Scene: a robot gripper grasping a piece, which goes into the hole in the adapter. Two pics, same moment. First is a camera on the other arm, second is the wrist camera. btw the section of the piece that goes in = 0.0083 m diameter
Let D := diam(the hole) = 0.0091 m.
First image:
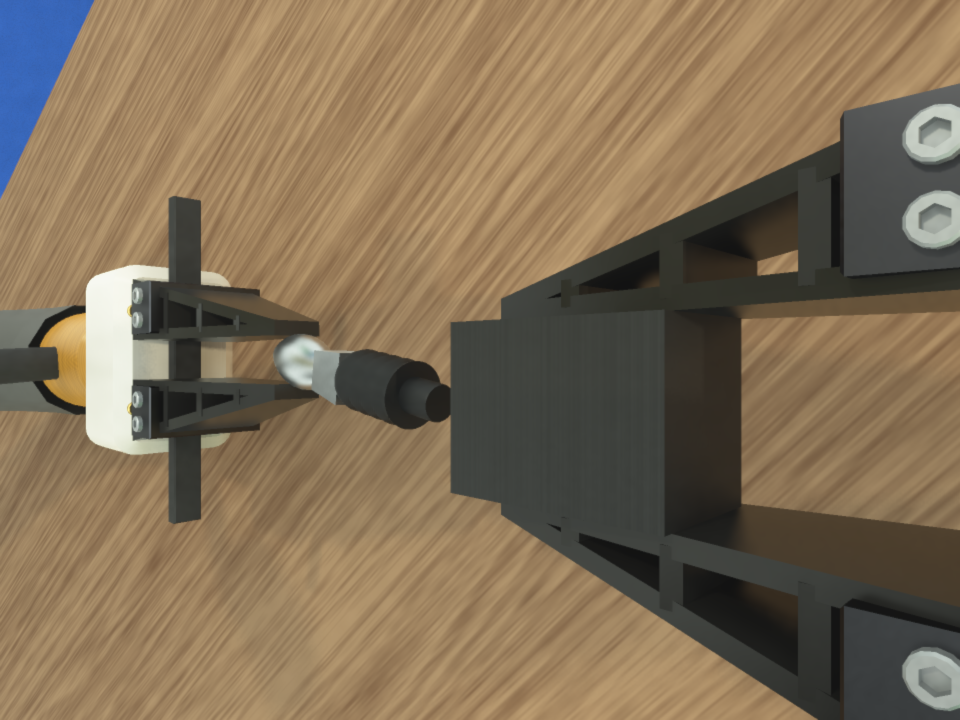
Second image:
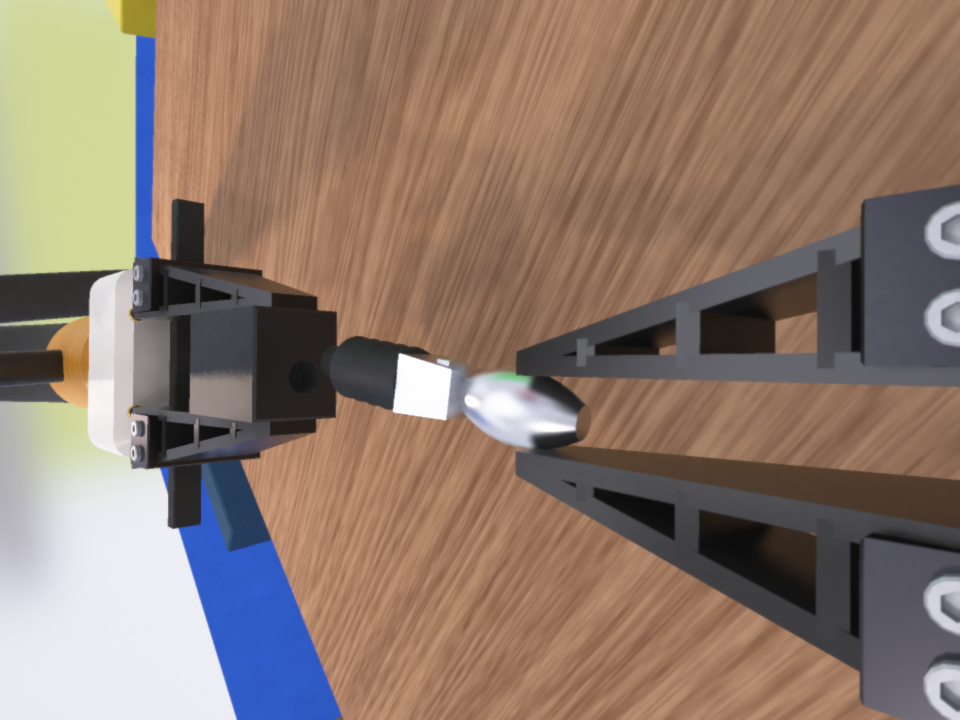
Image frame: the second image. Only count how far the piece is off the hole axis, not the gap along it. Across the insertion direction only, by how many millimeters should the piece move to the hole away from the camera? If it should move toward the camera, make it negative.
+1.1 mm
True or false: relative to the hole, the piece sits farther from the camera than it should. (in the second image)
False
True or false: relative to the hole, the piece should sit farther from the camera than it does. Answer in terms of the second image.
True
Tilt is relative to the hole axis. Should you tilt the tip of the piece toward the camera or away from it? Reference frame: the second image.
away
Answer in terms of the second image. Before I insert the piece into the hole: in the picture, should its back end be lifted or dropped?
Lifted
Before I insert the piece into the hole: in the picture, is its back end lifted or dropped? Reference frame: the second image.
Dropped
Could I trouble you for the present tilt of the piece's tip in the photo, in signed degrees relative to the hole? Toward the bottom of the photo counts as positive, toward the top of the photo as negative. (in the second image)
-8°
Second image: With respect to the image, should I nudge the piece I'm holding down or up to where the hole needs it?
down
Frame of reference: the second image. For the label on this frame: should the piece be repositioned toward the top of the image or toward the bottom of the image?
Bottom
